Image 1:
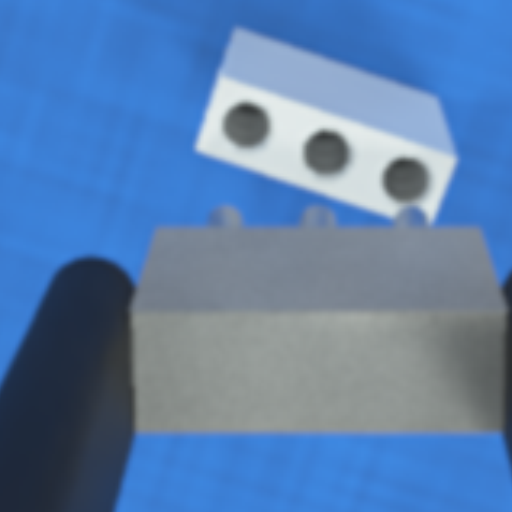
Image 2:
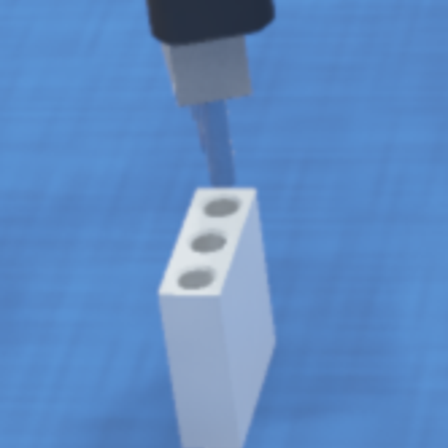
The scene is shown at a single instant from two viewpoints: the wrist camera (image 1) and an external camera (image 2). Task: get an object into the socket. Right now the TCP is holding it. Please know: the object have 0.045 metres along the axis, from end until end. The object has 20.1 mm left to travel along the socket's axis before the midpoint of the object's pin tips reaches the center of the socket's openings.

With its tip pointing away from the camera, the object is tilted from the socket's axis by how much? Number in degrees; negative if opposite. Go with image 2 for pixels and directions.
0
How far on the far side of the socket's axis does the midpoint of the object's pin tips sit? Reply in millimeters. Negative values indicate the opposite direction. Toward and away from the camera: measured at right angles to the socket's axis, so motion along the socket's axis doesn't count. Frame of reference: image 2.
-0.9
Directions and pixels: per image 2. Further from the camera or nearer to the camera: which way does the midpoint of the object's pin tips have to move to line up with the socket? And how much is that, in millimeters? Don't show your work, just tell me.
further, 0.9 mm
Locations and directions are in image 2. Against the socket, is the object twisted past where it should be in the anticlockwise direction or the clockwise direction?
anticlockwise
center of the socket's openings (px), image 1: x=326, y=154
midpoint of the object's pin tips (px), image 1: x=318, y=222
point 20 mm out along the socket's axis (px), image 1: x=327, y=197
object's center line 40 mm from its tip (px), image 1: x=318, y=351
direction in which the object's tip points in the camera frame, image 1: [0.00, -0.20, 0.98]
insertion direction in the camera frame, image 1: [0.00, -0.20, 0.98]
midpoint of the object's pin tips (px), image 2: x=213, y=148
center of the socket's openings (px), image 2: x=207, y=240
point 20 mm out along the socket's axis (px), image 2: x=194, y=148
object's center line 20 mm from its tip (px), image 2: x=200, y=52
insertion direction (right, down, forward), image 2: [0.09, 0.79, 0.61]
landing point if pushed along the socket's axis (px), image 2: x=226, y=240
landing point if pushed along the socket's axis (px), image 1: x=318, y=176
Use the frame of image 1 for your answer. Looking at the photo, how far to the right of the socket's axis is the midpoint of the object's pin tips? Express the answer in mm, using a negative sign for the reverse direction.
-1.2
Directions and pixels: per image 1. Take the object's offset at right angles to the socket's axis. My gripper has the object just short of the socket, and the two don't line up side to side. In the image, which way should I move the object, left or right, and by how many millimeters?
Right, 1.2 mm
